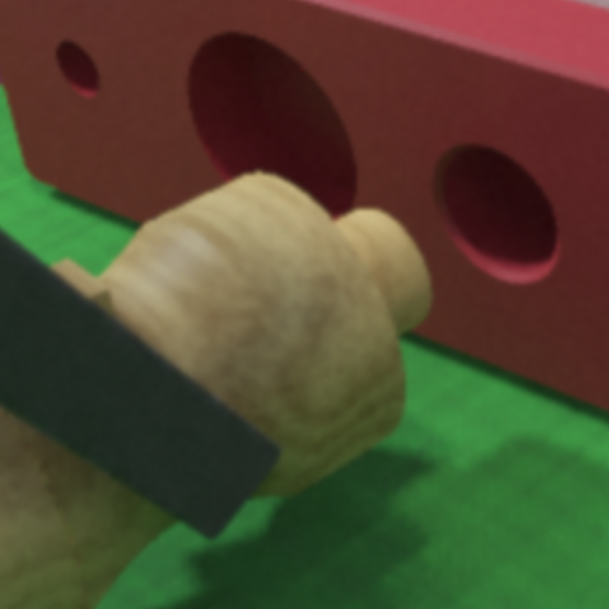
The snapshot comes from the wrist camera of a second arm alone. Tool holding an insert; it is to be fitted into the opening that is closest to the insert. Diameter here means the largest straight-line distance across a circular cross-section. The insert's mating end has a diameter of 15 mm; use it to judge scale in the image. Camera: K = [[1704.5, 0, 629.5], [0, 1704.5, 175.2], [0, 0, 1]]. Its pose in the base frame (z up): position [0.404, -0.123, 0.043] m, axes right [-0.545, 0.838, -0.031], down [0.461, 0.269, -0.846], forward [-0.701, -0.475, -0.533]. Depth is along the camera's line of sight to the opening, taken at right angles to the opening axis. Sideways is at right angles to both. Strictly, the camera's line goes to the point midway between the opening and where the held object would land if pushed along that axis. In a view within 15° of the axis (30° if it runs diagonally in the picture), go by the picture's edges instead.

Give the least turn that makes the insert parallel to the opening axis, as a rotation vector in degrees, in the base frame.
[0, 0, 11]
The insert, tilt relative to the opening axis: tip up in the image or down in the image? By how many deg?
Down, 8 deg
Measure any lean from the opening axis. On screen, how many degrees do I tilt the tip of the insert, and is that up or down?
8°, up
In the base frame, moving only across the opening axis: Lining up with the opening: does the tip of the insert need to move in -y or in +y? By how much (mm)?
+y, 6 mm
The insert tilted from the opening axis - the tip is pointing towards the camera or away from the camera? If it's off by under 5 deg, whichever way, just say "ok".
Towards
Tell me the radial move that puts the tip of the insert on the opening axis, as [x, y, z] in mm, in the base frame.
[0.0, 6.2, 2.4]
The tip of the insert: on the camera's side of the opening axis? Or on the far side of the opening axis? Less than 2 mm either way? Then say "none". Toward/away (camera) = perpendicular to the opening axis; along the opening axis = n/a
Far side
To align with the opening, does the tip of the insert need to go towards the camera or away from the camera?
Towards
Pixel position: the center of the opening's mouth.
(494, 214)
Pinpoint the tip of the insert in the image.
(391, 265)
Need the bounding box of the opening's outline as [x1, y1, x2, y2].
[438, 150, 553, 276]
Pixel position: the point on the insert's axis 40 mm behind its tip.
(86, 433)
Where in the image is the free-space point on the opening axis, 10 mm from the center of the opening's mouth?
(442, 255)
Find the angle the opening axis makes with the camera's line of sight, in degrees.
50 deg
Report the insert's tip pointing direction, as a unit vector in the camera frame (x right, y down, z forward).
[0.69, -0.40, 0.60]
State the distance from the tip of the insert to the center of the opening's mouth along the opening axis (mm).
12 mm
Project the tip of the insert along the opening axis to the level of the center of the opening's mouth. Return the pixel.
(455, 216)
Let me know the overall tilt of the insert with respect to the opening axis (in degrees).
11 deg
